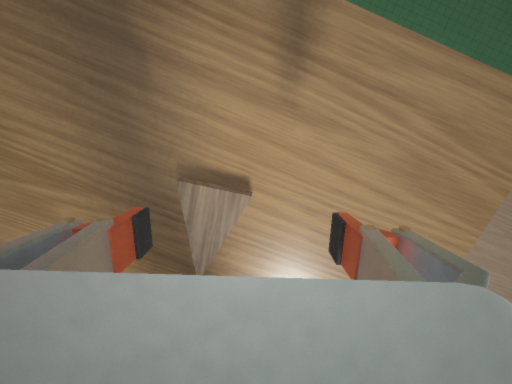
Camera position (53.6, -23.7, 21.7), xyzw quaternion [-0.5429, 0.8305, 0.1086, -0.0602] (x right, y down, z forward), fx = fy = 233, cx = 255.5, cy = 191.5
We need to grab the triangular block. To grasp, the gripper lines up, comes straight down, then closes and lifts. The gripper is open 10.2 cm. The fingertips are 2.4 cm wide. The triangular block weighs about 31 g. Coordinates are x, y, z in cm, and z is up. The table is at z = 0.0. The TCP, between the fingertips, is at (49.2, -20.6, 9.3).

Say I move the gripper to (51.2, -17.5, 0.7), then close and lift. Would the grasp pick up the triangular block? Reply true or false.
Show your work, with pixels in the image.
Open fingertips: (154, 184) and (264, 186)
Their height above the table: 0.7 cm
Way in: clear.
The fingers overlap it by 0.8 cm from their tips.
Width at the pads: 6.7 cm
Once gripped, the pads press on it head-on.
Weight: about 31 g
Center of mass: (210, 219), 2.9 cm horizontally from the middle of where it's gripped
The pads can hold that.
Answer: true

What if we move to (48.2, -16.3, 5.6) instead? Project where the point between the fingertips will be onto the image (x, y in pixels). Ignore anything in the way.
(198, 241)

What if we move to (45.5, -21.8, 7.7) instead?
(282, 259)

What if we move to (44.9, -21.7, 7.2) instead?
(283, 263)

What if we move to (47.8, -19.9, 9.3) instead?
(239, 254)

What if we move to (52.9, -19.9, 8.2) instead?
(204, 171)

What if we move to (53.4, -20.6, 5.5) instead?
(219, 155)

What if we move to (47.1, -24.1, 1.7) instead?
(293, 199)

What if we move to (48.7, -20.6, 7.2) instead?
(245, 222)
